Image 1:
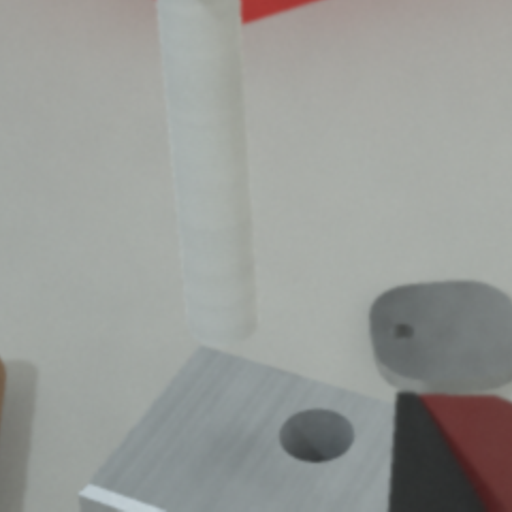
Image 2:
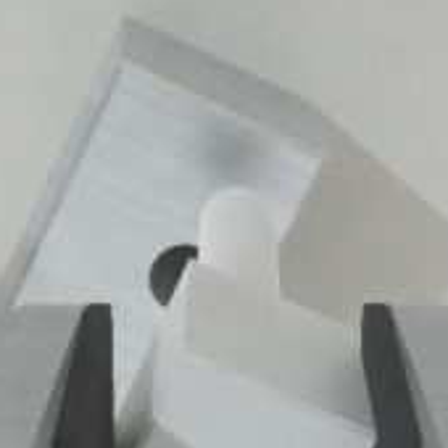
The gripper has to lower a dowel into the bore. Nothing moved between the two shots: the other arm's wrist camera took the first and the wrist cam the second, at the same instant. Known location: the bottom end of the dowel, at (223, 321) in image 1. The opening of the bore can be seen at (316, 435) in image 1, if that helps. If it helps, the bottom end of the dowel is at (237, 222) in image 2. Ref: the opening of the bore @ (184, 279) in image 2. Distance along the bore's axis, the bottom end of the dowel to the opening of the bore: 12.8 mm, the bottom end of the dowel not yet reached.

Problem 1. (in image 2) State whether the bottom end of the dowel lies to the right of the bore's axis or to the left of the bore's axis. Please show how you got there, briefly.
Leading end at (237, 222), bore at (184, 279)
Gap along the axis ≈ 12.8 mm
Pushed straight in, it lands at (233, 194)
Its miss has a component of 56.6 px to the right
Scale that way ≈ 7.9 px/mm
Offset = 56.6 / 7.9 = 7.2 mm
Answer: Right

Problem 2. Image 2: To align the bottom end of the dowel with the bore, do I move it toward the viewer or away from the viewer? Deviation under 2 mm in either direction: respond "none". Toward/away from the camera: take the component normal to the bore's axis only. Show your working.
Image 2: leading end at (237, 222), bore at (184, 279)
Image 1: leading end at (223, 321), bore at (316, 435)
Let g be the gap along the axis, d the offset away from image 2's camera, and s the offset to the right in image 2
s ≈ 7.2 mm
In image 2 it looks -6.5 mm out along the axis: 0.3 g + 0.95 d - 0.05 s = -6.5
In image 1 it looks 13.8 mm out along the axis: 0.73 g + 0.05 d + 0.68 s = 13.8
Solving: g = 12.9 mm, d = -10.5 mm
Answer: Away

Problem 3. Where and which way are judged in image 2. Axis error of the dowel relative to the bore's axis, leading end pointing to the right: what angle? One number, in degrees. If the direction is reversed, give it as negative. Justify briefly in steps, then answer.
Leading end at (237, 222)
50 mm back along its center line: (238, 361)
If it were straight, that would be at (259, 364)
The difference has a component of 21.1 px to the left
At about 10.59 px/mm, that's 21.1 / 10.59 = 2.0 mm
Its rear end leans asin(2.0 / 50) = 2° that way, so its leading end points to the right
Answer: 2

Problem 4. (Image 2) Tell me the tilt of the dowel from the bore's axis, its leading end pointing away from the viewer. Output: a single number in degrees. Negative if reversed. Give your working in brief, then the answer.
If it were straight, the dowel would be seen about 16° from end-on
It's seen about 15° from end-on
Its rear end leans 16 - 15 = 1° toward the viewer, so its leading end points away from the viewer
Answer: 1
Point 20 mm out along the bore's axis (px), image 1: (312, 305)
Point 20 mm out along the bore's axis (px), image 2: (187, 329)
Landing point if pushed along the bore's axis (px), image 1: (228, 401)
